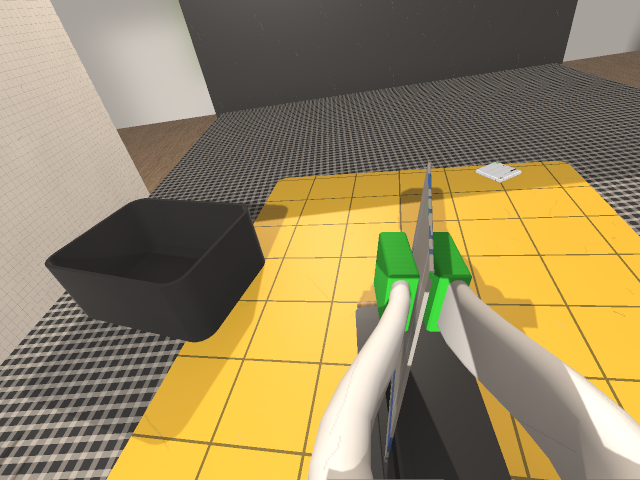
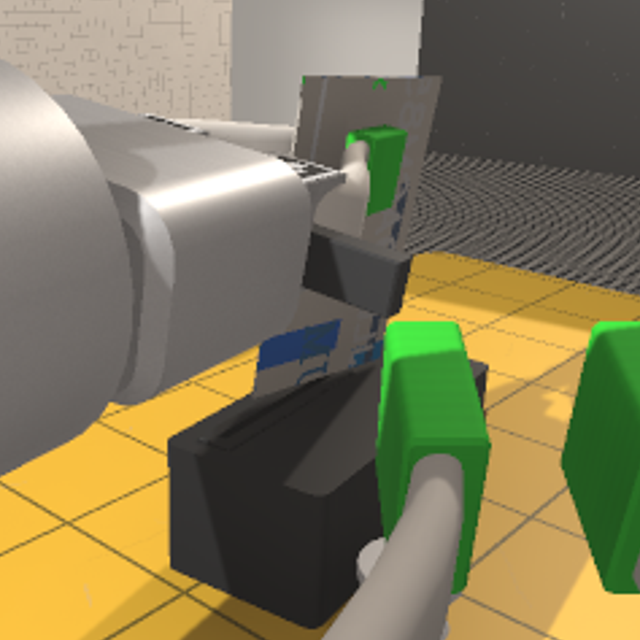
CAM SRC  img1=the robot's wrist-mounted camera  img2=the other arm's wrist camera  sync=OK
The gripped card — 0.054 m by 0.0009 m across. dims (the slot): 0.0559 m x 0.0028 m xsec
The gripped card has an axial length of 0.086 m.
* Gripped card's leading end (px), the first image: [391, 390]
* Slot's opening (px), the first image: [394, 438]
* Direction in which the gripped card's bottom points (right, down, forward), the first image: [0.00, 0.80, 0.59]
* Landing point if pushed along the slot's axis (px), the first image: [391, 392]
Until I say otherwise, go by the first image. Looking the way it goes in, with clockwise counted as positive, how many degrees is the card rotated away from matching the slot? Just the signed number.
+11.7
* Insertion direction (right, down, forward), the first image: [0.14, 0.79, 0.59]
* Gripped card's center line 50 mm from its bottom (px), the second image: [351, 213]
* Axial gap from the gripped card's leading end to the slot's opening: 1.6 mm
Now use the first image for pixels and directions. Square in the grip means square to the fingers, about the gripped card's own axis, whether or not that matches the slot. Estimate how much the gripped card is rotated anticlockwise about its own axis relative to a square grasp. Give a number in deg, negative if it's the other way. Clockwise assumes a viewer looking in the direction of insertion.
-13.2
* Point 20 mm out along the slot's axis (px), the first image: [393, 411]
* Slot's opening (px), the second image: [282, 401]
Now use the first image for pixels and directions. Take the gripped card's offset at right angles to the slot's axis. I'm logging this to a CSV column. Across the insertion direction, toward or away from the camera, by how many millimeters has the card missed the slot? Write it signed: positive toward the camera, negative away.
-17.8
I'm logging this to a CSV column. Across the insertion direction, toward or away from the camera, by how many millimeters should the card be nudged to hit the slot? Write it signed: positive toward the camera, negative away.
17.8
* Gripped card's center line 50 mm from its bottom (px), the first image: [409, 303]
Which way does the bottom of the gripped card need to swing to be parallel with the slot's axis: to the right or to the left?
Right
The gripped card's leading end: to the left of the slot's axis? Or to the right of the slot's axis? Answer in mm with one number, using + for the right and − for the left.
-0.3
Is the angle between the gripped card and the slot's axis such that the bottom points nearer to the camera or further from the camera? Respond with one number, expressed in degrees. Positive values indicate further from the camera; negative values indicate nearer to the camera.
-1.3
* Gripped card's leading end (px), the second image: [319, 377]
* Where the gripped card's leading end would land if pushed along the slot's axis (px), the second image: [319, 382]
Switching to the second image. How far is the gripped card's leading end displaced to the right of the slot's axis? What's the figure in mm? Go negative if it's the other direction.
10.3
